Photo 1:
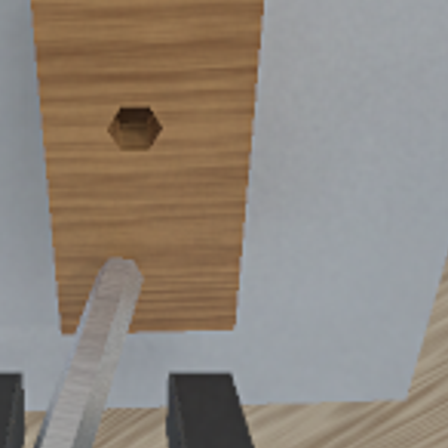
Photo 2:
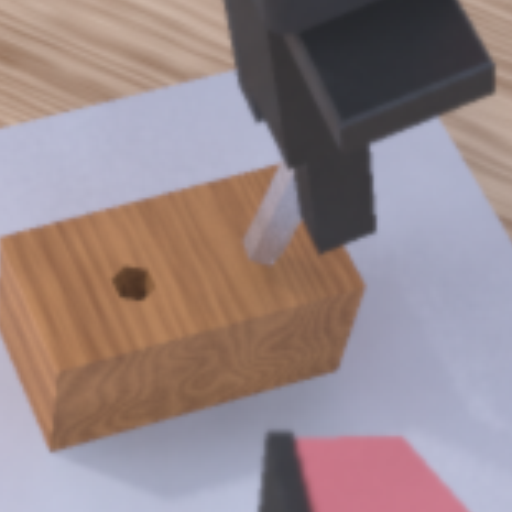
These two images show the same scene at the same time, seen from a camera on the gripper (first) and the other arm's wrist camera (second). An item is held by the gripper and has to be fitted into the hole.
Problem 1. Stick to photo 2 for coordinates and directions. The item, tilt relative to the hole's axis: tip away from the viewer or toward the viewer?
away
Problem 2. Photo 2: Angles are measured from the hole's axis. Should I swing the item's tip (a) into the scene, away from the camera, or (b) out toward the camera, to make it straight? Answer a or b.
b
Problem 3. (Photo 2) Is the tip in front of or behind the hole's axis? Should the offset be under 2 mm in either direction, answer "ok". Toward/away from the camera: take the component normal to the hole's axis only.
behind
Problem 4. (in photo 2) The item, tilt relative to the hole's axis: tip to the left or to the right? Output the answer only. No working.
left
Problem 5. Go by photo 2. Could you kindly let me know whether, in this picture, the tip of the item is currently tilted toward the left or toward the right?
The tip is tilted toward the left.
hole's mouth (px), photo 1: (134, 129)
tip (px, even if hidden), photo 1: (121, 273)
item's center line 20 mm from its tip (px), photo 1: (94, 354)
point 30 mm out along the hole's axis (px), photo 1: (143, 247)
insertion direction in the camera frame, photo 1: [0.01, -0.67, 0.75]
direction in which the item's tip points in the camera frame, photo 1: [0.23, -0.65, 0.73]
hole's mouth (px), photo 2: (133, 283)
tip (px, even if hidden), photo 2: (262, 248)
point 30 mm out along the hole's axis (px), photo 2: (150, 169)
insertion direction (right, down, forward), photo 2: [-0.03, 0.44, 0.90]
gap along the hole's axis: 4 mm
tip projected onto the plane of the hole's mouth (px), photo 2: (259, 261)
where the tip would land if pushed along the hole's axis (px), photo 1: (121, 259)
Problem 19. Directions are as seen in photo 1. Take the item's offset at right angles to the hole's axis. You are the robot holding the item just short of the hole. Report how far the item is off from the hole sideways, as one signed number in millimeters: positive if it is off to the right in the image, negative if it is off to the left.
-3 mm
